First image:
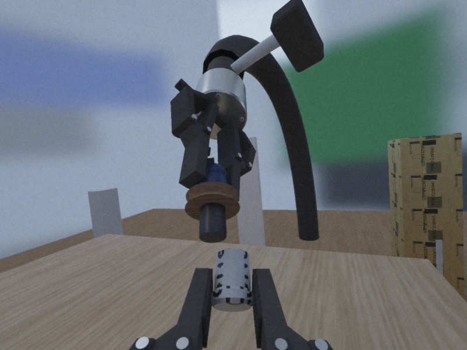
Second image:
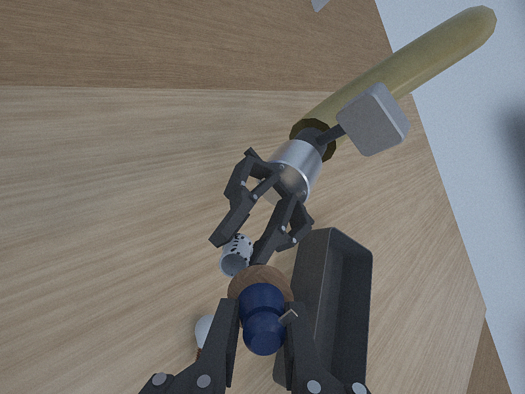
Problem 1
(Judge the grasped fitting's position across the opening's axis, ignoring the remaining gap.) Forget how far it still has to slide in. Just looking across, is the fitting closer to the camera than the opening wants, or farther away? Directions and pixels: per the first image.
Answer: closer
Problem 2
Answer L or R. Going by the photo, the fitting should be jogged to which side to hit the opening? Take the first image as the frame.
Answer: R
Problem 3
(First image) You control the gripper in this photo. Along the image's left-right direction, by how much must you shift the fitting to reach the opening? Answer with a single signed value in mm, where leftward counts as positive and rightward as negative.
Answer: -12.8 mm
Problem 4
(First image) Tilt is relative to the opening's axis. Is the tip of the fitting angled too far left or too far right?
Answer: Too far right
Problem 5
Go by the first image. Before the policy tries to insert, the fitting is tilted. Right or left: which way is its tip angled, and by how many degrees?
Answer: Right, 4 degrees
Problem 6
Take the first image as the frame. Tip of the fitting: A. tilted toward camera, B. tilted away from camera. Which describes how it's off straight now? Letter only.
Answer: B
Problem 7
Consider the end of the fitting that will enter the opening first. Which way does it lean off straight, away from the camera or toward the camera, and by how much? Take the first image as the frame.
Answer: Away from the camera, 5°
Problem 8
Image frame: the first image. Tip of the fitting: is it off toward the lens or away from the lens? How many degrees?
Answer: Away from the lens, 5°
